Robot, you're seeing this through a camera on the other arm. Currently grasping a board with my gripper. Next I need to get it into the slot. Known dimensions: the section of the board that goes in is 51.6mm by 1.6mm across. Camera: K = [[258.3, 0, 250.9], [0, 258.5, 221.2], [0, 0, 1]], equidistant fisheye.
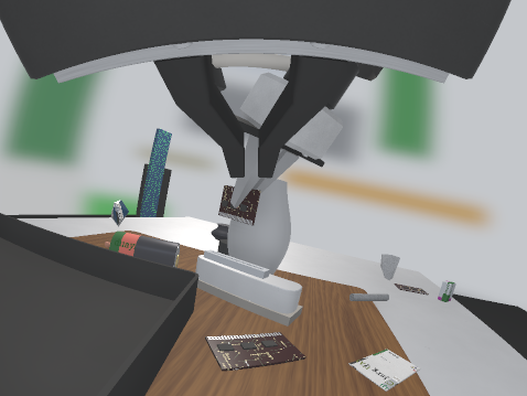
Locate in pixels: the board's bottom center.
(234, 220)
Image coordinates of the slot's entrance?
(235, 260)
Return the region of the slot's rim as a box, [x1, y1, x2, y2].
[211, 251, 263, 269]
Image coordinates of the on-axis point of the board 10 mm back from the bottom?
(236, 209)
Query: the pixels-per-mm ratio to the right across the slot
1.2
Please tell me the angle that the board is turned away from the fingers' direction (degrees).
30°
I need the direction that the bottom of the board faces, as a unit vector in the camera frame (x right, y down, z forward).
[-0.20, 0.98, 0.08]
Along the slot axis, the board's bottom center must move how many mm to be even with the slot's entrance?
30 mm
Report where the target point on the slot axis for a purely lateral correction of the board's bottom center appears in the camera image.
(242, 224)
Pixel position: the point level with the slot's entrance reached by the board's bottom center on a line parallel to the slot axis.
(228, 251)
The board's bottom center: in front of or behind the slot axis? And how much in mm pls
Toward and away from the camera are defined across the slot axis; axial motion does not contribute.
Hard to tell from this view: probably between 24 mm behind and 40 mm behind. A closer look or another angle would help.
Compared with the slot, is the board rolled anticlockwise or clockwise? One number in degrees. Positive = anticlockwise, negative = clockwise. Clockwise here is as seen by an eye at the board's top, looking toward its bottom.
-18
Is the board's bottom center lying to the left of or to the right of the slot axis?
Left
